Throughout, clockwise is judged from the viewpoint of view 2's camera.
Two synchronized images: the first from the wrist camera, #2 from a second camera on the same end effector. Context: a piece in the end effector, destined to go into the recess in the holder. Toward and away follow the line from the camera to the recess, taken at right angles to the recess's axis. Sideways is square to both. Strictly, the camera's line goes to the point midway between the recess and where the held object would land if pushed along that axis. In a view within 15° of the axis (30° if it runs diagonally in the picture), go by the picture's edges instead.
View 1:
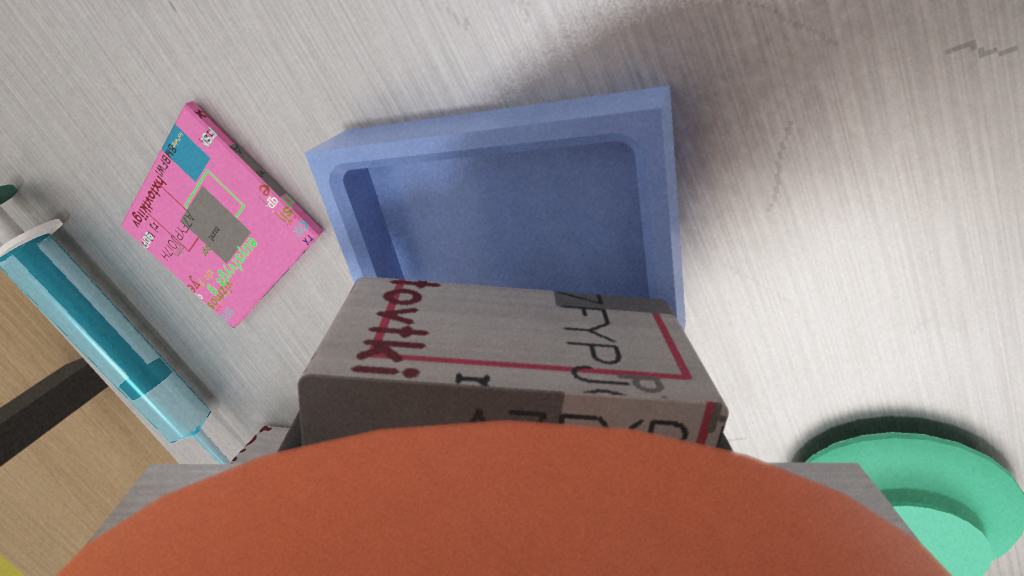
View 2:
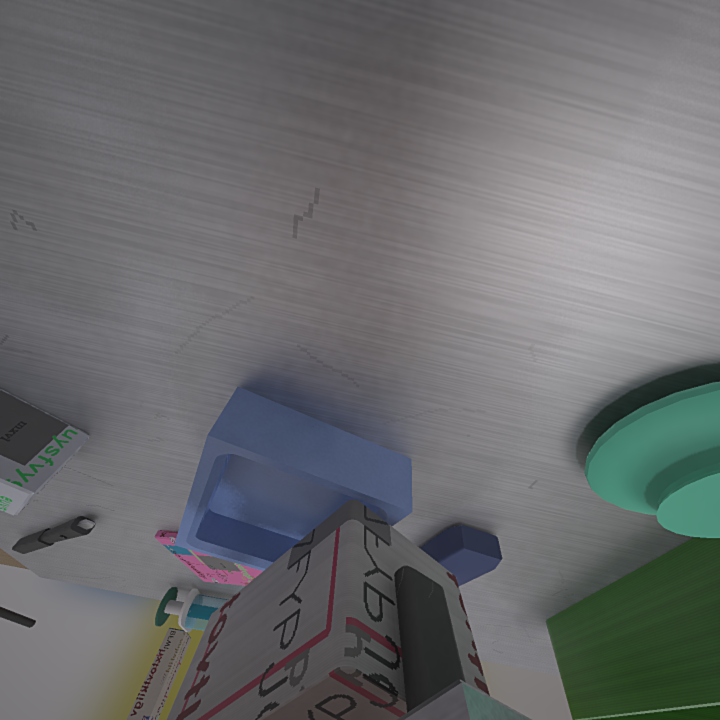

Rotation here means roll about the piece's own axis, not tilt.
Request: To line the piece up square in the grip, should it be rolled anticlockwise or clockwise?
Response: Anticlockwise
